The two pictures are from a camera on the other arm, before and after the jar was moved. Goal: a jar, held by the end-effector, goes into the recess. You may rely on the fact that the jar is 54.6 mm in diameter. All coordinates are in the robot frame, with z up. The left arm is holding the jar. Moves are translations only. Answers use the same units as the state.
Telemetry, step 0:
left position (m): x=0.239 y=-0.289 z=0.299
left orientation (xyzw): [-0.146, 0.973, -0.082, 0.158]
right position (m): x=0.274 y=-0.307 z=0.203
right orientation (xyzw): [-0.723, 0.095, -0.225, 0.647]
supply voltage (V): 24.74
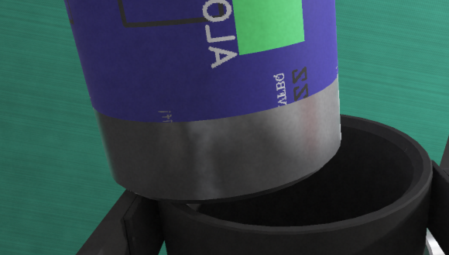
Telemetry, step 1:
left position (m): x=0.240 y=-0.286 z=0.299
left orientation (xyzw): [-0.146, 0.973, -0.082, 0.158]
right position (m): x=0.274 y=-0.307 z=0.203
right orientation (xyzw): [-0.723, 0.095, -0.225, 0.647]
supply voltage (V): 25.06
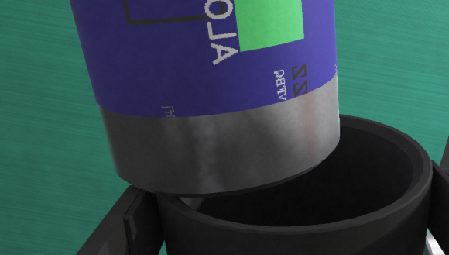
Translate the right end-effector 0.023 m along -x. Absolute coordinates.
x=0.251 y=-0.307 z=0.203
